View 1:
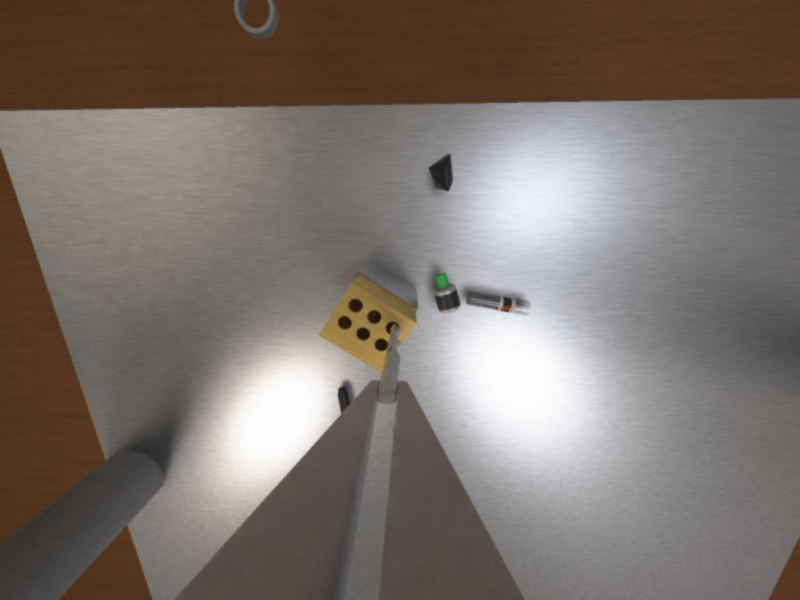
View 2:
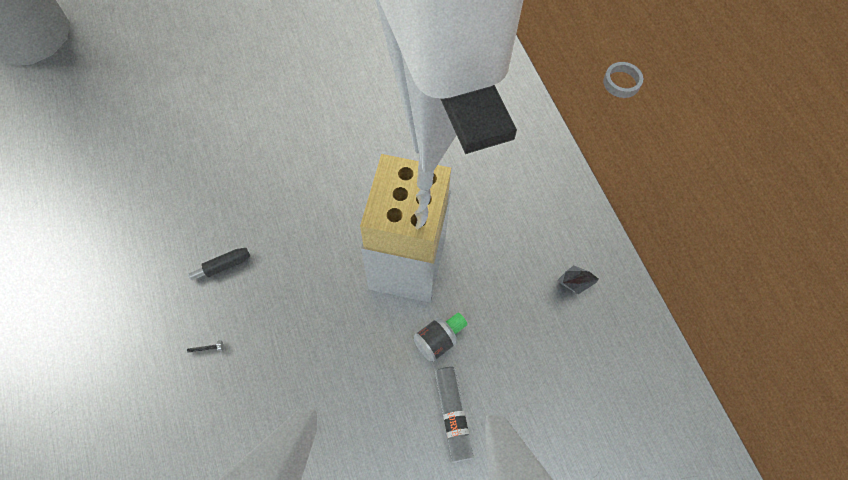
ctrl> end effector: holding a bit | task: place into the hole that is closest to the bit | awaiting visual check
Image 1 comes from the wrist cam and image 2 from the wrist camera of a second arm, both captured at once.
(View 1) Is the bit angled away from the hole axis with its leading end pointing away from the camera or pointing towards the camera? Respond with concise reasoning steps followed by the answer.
If it were straight, the bit would be seen about 21° from end-on
It's seen about 19° from end-on
Its back end leans 21 - 19 = 2° towards the camera, so its leading end points away from the camera
=> away
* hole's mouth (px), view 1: (392,328)
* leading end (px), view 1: (397,328)
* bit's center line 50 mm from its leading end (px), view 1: (391,364)
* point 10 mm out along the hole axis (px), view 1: (391,334)
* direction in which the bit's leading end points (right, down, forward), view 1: [0.04, -0.23, 0.97]
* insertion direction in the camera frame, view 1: [0.04, -0.27, 0.96]
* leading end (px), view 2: (420,224)
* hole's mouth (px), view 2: (418,220)
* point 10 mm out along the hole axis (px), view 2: (418,211)
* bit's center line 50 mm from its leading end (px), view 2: (425,176)
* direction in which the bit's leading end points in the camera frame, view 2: [-0.06, 0.43, 0.90]
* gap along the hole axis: 0.3 mm
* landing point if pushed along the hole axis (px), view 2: (420,224)
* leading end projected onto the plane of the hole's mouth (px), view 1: (397,328)
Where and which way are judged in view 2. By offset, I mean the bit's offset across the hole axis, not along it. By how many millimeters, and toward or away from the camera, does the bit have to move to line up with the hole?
2.6 mm away from the camera.
